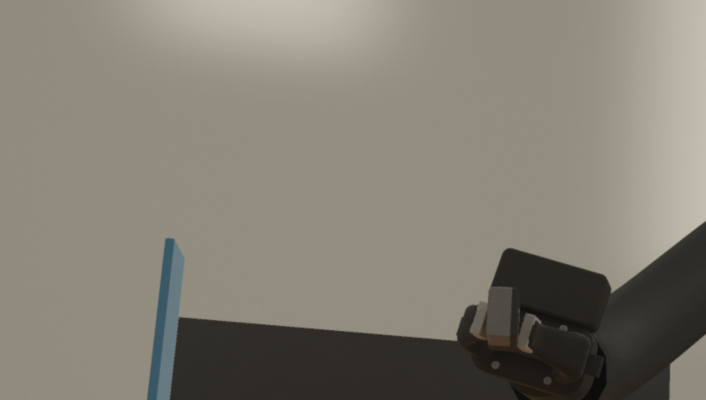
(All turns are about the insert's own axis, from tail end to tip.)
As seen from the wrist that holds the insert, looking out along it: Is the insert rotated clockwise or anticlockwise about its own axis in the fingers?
clockwise
